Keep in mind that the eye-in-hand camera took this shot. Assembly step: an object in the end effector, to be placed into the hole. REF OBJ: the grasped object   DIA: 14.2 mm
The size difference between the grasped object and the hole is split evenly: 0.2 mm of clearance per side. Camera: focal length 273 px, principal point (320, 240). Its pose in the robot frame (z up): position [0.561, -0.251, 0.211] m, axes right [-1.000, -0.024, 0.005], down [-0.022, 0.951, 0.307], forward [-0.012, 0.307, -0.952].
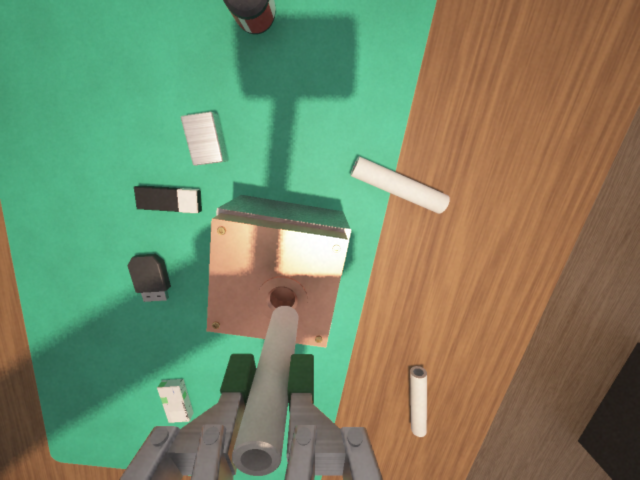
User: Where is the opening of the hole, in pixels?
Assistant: (282, 300)
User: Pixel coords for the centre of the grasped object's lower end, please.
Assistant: (285, 317)
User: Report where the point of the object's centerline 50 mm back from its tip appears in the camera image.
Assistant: (268, 398)
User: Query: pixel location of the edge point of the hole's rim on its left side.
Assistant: (269, 297)
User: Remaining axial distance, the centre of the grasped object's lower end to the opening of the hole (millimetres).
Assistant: 11.0 mm
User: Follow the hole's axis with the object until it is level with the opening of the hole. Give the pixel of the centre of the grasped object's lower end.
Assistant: (287, 306)
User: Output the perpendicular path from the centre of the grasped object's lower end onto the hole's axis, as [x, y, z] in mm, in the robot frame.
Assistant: [2.9, -3.8, 0.0]
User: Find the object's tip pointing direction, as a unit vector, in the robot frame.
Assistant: [0.00, 0.00, -1.00]
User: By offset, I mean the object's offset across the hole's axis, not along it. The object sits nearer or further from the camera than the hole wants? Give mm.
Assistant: Further, 3.1 mm.
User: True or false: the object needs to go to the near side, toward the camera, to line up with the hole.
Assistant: True
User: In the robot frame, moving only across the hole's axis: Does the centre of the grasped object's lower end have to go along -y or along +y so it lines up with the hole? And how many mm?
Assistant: -y, 3.8 mm
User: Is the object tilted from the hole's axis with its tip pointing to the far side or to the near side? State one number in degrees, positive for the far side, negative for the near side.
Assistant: -0.1
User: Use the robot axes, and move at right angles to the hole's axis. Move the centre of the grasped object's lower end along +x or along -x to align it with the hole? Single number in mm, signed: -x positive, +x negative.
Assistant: -2.9
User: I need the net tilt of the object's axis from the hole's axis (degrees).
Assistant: 0.1 degrees
